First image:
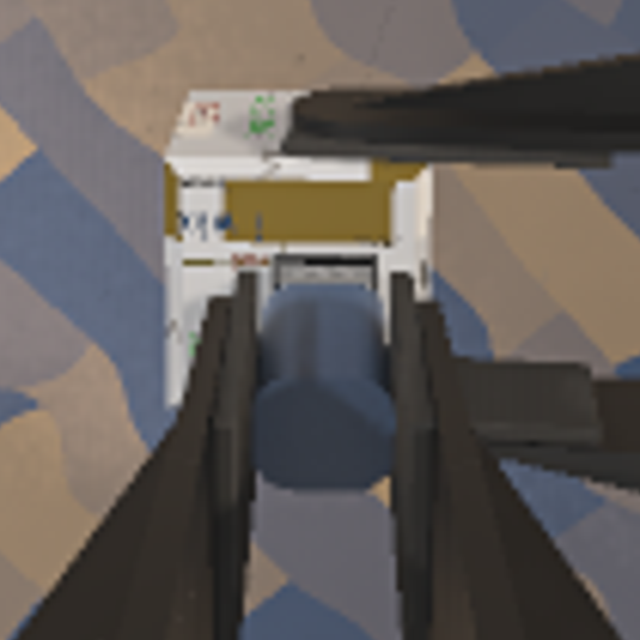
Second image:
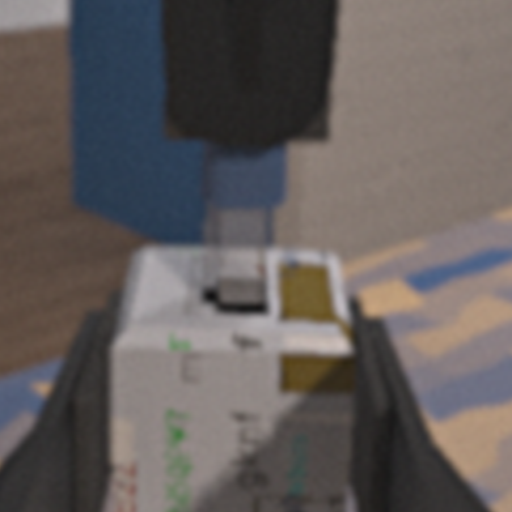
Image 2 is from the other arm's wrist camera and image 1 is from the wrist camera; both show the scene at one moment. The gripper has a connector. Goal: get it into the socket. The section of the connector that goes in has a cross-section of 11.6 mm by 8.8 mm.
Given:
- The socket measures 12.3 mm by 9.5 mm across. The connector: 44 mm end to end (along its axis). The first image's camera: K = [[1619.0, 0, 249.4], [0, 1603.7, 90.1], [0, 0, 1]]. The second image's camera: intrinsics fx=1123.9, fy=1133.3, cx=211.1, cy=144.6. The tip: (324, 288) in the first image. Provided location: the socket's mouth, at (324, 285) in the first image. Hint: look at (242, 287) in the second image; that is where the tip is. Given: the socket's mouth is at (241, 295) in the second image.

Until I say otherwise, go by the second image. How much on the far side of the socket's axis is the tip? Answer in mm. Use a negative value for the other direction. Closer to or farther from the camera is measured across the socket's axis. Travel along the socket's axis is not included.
0
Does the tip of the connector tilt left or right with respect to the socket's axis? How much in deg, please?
0°
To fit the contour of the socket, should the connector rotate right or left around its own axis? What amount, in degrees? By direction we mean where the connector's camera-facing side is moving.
0°
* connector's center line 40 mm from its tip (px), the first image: (323, 418)
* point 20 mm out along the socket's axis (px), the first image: (323, 342)
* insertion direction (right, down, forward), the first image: [0.05, -0.21, 0.98]
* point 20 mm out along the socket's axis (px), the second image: (245, 169)
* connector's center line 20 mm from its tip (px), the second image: (245, 161)
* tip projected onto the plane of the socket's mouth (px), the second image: (241, 295)
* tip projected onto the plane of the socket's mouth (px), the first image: (324, 285)
